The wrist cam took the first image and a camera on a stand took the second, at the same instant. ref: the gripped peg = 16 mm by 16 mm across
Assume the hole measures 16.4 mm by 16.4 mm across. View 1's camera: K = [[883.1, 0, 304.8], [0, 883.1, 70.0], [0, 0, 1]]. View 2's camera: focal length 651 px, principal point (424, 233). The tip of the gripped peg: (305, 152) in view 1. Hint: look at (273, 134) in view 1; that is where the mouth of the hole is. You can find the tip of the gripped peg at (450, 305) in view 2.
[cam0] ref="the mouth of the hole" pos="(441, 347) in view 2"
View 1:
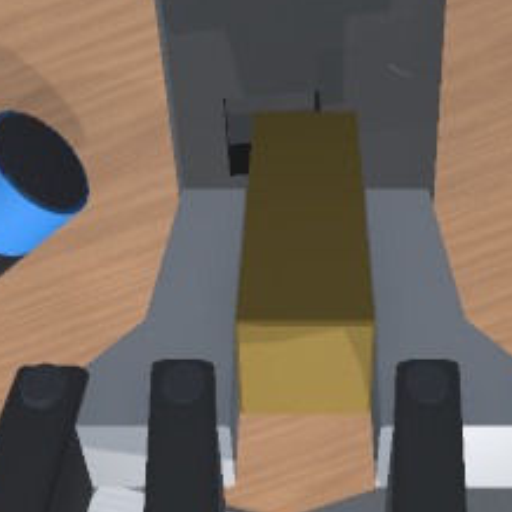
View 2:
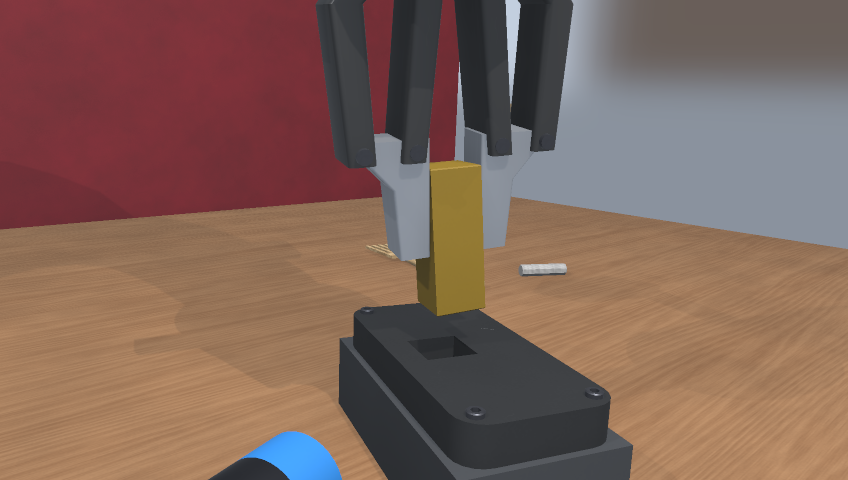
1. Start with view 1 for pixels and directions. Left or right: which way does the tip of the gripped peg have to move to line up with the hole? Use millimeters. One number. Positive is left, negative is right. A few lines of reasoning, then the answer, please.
Tip at (305, 152), hole at (273, 134)
Gap along the axis ≈ 11.8 mm
Pushed straight in, it lands at (299, 112)
Its miss has a component of 28.1 px right
Scale that way ≈ 5.77 px/mm
Offset = 28.1 / 5.77 = 4.9 mm
So: 4.9
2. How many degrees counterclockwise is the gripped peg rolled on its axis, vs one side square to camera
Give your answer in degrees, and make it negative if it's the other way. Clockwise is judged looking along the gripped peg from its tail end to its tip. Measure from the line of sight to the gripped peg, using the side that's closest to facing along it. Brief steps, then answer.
Across its tip, its midline runs from (255, 152) to (355, 152)
Square to the camera, that would run from (255, 152) to (355, 152)
So it's rolled about 0°
So: 0
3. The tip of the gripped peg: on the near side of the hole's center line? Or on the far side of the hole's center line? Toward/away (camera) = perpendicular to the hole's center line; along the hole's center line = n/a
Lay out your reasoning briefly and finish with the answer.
View 1: tip at (305, 152), hole at (273, 134)
View 2: tip at (450, 305), hole at (441, 347)
Let g be the gap along the axis, d the offset away from view 1's camera, and s the offset to the right in view 1
s ≈ 4.9 mm
In view 1 it looks 3.3 mm out along the axis: 0.57 g + 0.82 d - 0.02 s = 3.3
In view 2 it looks 13.1 mm out along the axis: 0.94 g - 0.31 d + 0.17 s = 13.1
Solving: g = 11.7 mm, d = -4.0 mm
So: near side
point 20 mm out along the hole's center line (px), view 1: (281, 208)
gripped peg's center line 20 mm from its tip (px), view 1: (305, 235)
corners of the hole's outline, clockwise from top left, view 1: (223, 98), (319, 91), (321, 168), (229, 175)
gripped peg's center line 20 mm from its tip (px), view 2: (448, 243)
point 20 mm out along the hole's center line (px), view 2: (444, 284)
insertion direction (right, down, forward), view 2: [-0.04, 0.98, 0.19]
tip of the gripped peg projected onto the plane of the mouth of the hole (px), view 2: (449, 341)
